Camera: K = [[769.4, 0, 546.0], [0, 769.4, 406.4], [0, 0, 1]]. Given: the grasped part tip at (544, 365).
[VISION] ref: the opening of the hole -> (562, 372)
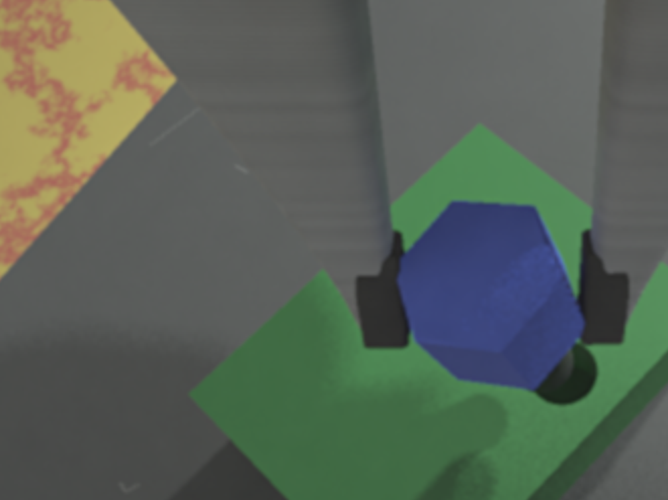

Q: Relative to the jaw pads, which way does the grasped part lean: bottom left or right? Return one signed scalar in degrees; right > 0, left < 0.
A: 17

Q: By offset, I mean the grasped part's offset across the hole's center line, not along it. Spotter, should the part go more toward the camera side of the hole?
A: No

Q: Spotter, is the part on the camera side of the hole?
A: Yes

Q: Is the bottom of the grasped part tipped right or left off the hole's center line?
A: right

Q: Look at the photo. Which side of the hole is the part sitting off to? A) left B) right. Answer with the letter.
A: A

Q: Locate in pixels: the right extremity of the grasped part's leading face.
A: (567, 359)

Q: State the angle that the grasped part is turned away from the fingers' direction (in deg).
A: 34°

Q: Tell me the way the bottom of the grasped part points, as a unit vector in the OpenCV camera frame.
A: [0.24, 0.28, 0.93]

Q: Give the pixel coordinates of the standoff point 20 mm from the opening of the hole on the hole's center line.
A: (555, 333)

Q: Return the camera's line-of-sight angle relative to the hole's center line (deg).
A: 21°

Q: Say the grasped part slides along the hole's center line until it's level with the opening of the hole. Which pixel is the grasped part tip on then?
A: (550, 387)

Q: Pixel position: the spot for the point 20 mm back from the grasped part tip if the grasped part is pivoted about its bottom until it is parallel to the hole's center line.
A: (533, 322)
